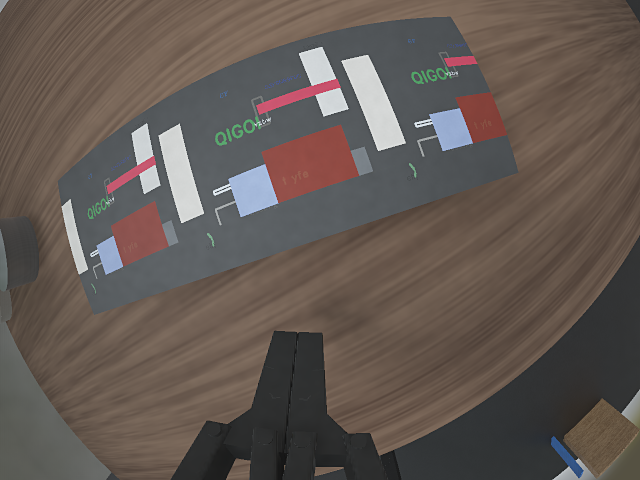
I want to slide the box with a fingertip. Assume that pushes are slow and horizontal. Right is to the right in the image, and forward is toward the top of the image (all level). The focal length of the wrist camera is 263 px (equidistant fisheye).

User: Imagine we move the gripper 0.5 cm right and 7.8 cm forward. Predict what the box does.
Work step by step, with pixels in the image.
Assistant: The push goes from [298, 344] to [308, 145].
In the image, it goes mostly up.
The center of mass is at [250, 163].
The push's line passes right of the center of mass.
Pushing up, right of the center of mass, turns it counterclockwise.
Answer: It slides, and turns counterclockwise by about 20° (seen from above).
